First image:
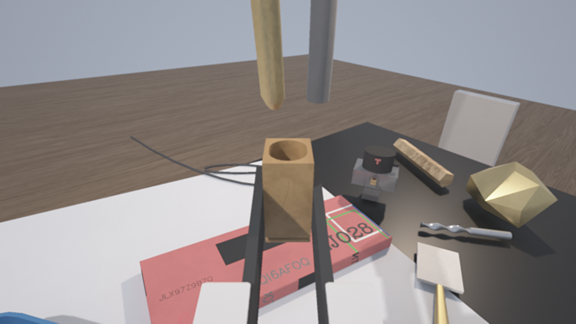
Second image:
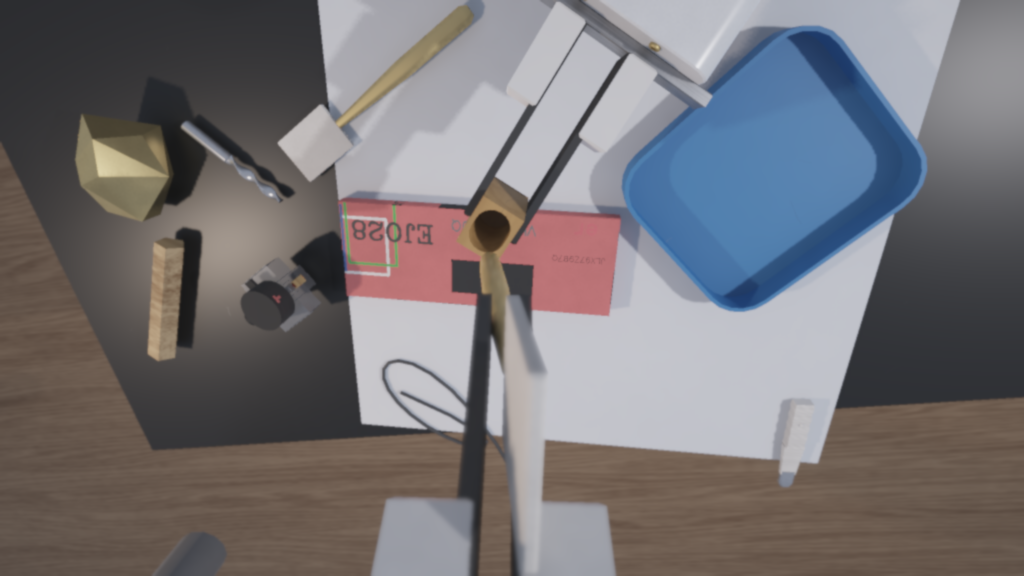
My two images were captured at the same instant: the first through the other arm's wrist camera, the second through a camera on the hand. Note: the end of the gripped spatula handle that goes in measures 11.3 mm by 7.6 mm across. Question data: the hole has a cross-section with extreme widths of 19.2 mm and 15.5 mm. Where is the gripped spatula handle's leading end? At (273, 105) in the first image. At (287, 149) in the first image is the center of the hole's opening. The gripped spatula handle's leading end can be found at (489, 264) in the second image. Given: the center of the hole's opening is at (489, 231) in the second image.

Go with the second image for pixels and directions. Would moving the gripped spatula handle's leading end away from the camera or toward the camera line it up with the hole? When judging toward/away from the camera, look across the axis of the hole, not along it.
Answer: toward

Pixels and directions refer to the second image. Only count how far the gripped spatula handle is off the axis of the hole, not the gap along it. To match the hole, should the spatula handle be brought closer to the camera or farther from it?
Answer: Closer

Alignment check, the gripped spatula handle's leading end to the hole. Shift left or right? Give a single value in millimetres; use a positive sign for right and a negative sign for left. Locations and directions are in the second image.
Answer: -4

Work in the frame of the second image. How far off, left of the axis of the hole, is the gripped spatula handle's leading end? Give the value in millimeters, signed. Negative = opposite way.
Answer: -4

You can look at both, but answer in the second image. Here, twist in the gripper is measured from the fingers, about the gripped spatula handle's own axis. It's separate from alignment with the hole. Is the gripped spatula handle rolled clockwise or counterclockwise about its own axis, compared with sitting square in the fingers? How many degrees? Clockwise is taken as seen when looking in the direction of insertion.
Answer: counterclockwise, 0.2 degrees

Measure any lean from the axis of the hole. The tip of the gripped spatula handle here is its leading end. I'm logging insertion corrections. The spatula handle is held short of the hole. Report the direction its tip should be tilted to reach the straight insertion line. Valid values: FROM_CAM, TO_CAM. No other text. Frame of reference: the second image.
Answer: TO_CAM

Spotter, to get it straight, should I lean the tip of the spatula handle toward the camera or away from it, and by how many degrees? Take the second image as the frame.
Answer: Toward the camera, 12.6°

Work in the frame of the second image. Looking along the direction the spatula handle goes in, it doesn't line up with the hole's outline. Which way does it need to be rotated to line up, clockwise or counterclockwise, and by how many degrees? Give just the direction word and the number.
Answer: clockwise 29.9

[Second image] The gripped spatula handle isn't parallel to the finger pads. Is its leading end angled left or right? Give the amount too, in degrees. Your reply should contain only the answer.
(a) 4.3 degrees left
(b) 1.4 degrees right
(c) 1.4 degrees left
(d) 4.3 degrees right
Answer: a
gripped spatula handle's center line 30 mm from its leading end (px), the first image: (267, 26)
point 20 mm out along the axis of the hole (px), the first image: (287, 101)
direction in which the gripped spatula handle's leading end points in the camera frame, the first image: [0.04, 0.75, 0.66]
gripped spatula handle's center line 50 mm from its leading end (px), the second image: (496, 296)
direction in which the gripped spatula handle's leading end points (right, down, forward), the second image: [-0.08, -0.24, 0.97]
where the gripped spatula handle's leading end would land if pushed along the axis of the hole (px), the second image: (494, 249)
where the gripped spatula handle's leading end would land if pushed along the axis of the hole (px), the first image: (274, 143)

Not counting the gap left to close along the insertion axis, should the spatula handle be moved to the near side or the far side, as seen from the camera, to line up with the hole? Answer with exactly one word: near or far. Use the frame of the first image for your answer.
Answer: near

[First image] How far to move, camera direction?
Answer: 6 mm toward the camera.
